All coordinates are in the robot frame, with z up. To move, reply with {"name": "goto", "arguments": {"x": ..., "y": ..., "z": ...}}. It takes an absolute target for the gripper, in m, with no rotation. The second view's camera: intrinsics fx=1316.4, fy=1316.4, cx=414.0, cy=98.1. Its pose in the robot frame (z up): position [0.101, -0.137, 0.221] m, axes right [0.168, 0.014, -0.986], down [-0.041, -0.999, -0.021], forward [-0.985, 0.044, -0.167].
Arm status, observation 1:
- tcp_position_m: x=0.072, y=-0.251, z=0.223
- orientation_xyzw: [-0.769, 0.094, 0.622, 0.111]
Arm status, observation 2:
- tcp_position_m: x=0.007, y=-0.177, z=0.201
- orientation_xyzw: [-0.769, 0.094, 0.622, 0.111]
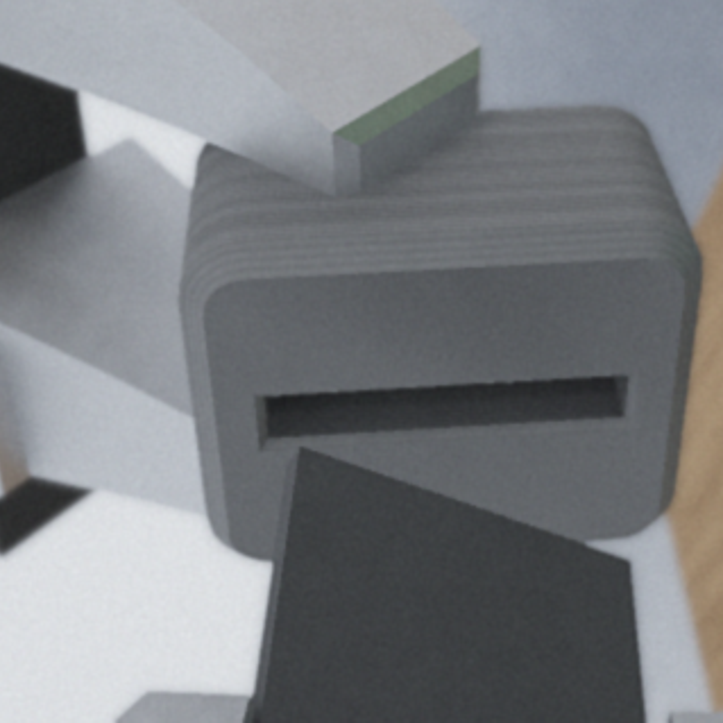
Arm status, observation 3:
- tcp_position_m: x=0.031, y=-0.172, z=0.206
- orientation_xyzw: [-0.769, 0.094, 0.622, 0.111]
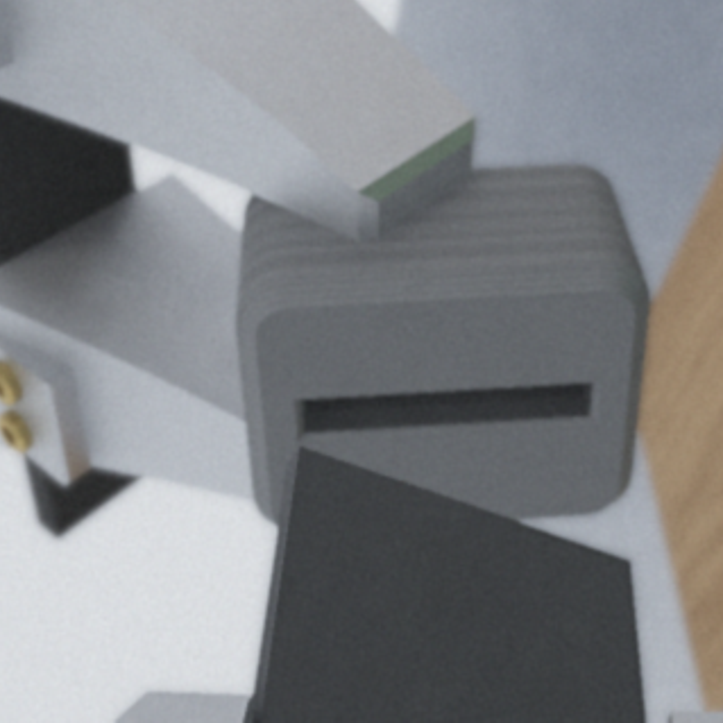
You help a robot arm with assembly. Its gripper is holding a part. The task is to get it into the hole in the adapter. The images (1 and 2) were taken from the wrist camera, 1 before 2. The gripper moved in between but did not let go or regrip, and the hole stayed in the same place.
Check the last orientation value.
[-0.769, 0.094, 0.622, 0.111]

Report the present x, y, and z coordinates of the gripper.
x=0.031, y=-0.172, z=0.206

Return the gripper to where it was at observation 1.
{"name": "goto", "arguments": {"x": 0.072, "y": -0.251, "z": 0.223}}
